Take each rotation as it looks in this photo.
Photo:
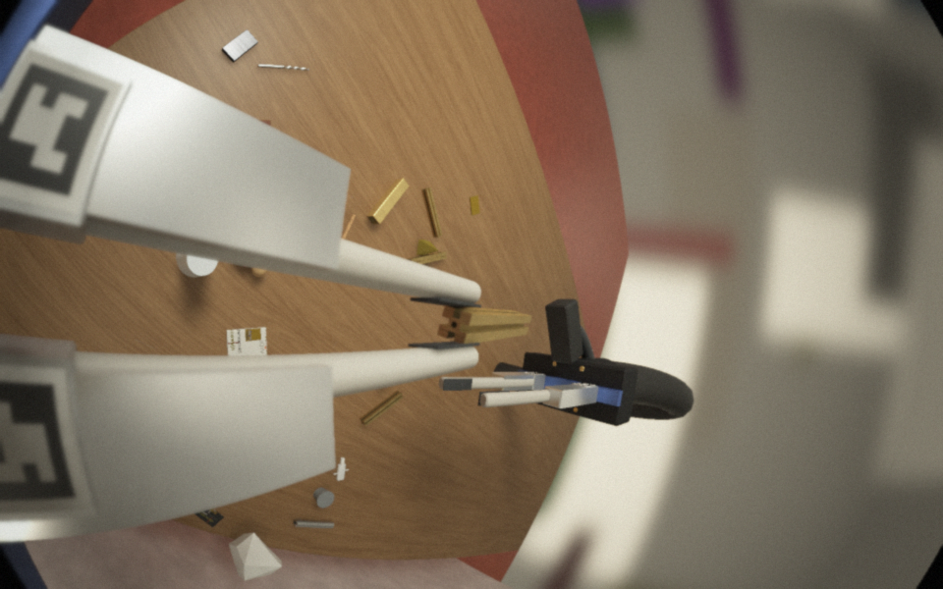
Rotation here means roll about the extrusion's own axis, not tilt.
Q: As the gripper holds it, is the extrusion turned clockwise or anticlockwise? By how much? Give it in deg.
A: Clockwise, 16°
